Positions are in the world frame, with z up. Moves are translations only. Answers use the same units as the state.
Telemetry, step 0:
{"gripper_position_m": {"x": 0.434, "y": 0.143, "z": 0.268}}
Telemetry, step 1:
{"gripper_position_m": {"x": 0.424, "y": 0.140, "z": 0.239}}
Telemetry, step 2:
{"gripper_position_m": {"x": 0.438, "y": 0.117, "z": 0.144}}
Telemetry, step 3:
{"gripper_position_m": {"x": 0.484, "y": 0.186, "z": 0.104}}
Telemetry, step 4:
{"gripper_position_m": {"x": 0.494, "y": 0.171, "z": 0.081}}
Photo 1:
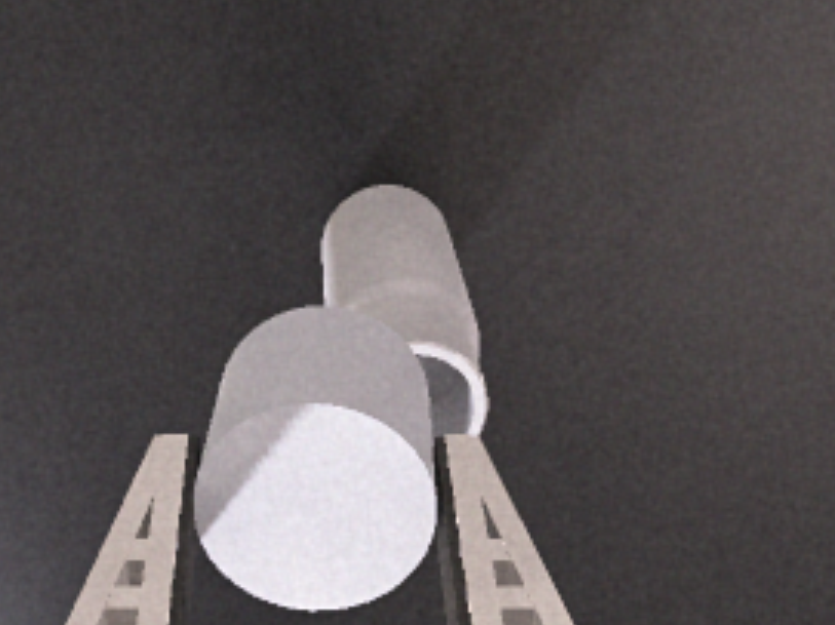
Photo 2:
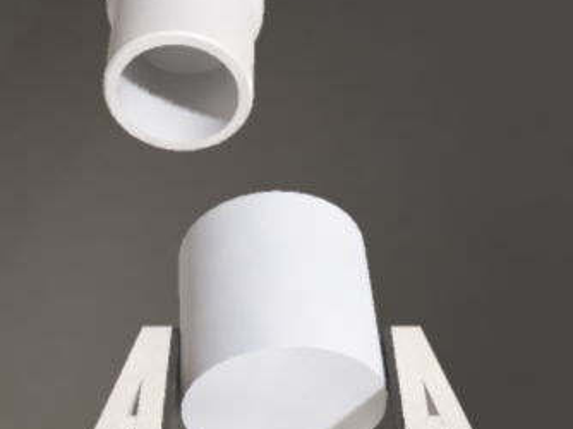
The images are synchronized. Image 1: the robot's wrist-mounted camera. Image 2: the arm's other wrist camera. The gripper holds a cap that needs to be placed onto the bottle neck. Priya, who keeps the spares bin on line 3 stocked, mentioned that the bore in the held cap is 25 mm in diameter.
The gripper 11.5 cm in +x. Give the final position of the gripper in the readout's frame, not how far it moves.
{"x": 0.609, "y": 0.171, "z": 0.081}
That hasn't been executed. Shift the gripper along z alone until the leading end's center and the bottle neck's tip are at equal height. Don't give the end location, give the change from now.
{"x": 0.000, "y": 0.000, "z": -0.023}
